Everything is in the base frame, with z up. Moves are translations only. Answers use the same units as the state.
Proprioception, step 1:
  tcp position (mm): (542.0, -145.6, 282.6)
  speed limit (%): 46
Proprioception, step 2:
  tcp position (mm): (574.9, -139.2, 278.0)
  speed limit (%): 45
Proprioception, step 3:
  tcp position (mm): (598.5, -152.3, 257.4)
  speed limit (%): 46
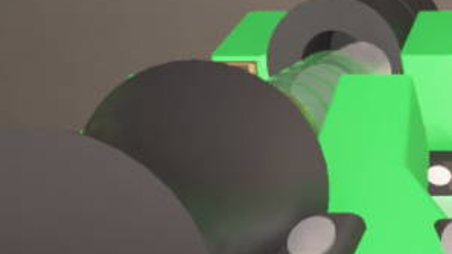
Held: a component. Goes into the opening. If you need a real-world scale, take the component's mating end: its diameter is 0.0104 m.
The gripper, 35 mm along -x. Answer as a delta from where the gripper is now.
(-35.0, 0.0, 0.0)
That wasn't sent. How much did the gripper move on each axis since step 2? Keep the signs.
(23.6, -13.1, -20.6)
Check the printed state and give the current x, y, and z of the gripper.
(598.5, -152.3, 257.4)
